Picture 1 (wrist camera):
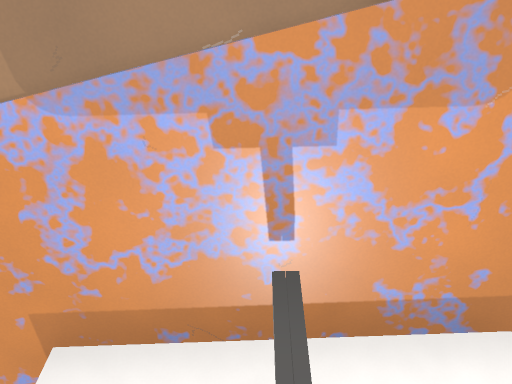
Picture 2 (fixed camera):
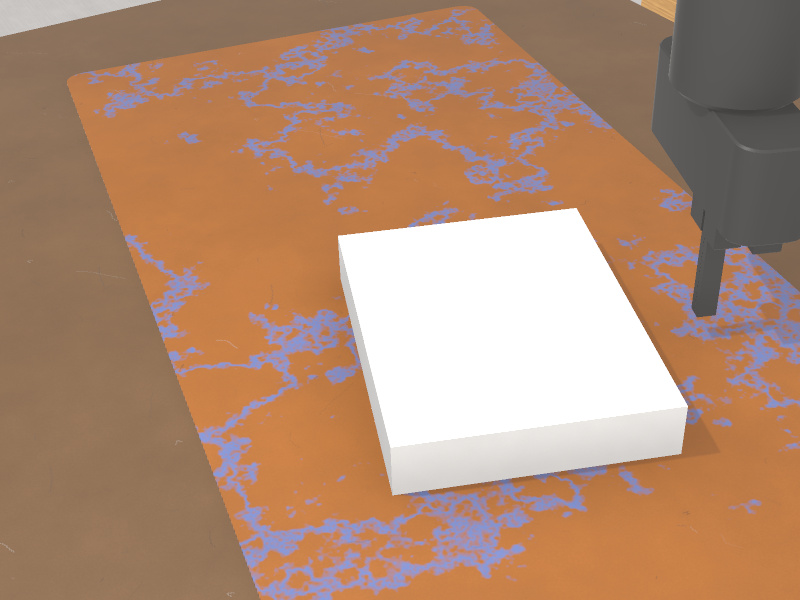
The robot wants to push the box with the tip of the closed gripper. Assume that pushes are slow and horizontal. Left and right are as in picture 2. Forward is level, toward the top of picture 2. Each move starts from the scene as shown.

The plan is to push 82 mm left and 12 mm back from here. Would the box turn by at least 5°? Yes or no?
No

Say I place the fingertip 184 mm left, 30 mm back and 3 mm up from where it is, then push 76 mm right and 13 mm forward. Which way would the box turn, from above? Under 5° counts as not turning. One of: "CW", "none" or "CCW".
none

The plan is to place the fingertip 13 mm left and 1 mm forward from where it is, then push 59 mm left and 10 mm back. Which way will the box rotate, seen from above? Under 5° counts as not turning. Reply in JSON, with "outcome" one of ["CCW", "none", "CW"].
{"outcome": "none"}

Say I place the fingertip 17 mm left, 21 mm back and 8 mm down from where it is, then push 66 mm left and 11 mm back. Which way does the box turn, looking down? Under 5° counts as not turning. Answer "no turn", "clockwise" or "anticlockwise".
clockwise

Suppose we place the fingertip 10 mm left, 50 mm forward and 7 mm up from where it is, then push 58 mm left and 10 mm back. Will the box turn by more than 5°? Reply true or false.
true

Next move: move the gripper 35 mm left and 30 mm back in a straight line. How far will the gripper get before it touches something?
About 39 mm

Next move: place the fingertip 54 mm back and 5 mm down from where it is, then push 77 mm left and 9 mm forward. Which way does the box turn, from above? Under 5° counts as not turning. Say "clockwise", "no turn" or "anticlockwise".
clockwise

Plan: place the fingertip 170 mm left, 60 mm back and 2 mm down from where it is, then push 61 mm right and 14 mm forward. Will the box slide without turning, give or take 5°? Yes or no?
No

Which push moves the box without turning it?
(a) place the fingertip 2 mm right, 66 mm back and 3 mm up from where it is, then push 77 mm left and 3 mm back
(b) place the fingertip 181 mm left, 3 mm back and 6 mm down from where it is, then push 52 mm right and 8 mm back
(b)

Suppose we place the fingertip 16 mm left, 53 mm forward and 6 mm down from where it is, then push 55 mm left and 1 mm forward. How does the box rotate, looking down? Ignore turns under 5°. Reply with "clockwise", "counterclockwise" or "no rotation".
counterclockwise

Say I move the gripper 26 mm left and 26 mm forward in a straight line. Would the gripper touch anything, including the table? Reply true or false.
false

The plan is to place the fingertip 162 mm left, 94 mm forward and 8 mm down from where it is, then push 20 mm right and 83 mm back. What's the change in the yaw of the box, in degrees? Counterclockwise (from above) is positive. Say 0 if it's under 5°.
12

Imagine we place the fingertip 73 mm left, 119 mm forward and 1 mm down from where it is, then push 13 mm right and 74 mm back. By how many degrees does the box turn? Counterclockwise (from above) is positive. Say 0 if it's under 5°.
-9

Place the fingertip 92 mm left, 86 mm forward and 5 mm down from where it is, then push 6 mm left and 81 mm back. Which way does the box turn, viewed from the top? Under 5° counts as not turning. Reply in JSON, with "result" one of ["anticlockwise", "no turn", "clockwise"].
{"result": "no turn"}
